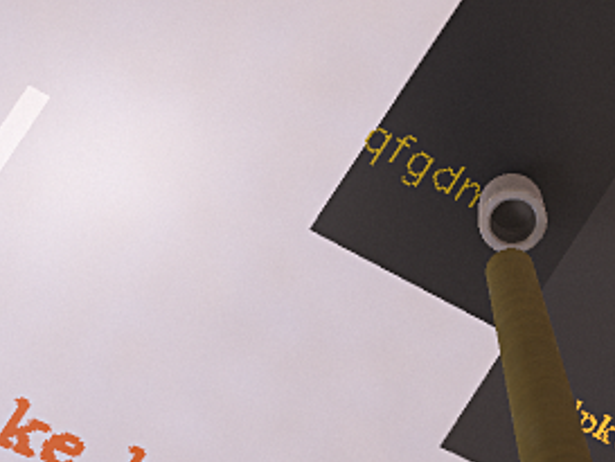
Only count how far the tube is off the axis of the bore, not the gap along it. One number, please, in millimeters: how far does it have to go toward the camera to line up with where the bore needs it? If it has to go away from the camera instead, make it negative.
+8 mm
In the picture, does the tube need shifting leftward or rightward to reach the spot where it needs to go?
It needs shifting rightward.
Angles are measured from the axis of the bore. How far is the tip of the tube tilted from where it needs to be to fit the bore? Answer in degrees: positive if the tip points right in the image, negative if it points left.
-3°
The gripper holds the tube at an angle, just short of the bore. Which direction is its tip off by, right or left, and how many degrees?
Left, 3 degrees
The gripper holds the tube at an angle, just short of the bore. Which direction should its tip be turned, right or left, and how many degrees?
Right, 3 degrees
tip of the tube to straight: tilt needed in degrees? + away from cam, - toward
+9°
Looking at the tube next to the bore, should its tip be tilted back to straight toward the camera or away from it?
Its tip should be tilted back away from the camera.
